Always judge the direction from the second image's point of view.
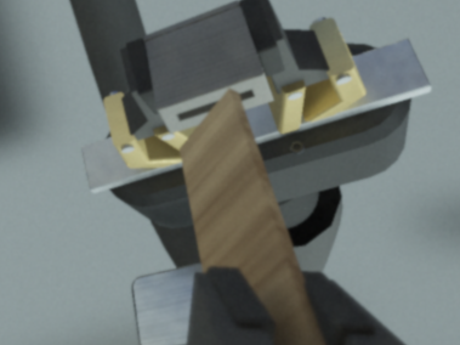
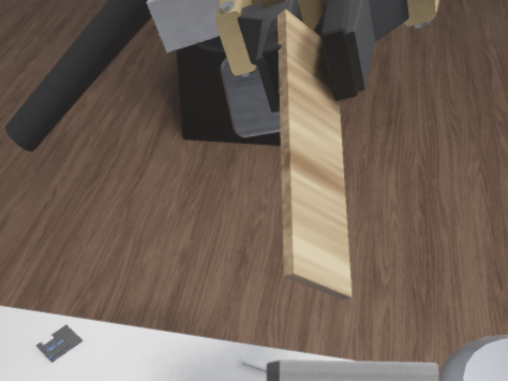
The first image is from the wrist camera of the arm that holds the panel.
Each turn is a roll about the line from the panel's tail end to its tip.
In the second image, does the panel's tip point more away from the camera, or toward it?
Toward
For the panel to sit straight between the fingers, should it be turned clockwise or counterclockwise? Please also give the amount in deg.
24° clockwise
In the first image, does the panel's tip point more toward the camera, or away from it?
Away
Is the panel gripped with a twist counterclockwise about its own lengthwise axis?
Yes
